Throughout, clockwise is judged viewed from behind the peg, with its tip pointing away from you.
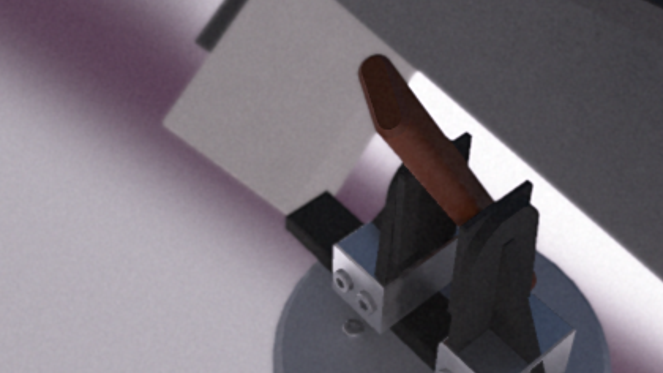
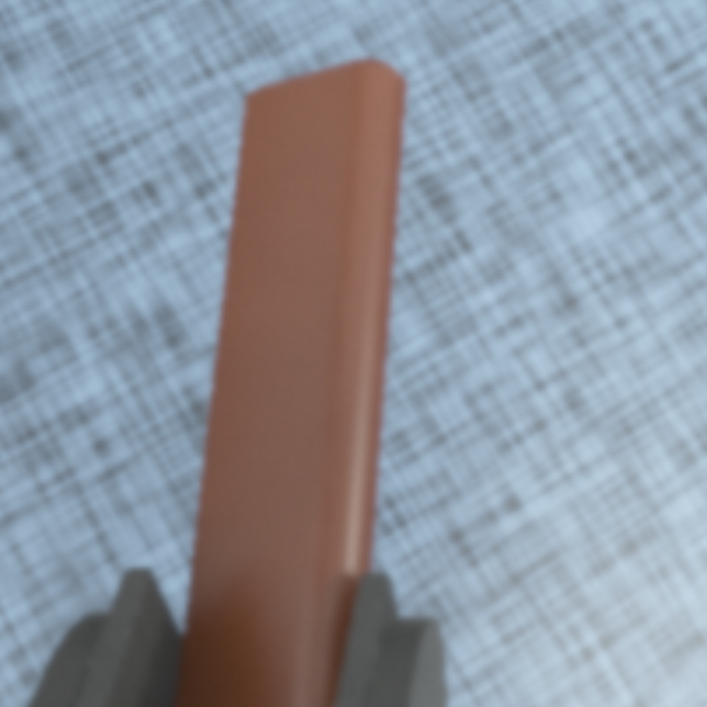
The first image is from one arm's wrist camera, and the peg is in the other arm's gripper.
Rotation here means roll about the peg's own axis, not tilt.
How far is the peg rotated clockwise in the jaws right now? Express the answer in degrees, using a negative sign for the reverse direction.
-28.3
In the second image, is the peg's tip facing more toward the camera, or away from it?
away
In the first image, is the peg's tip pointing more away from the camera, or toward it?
toward
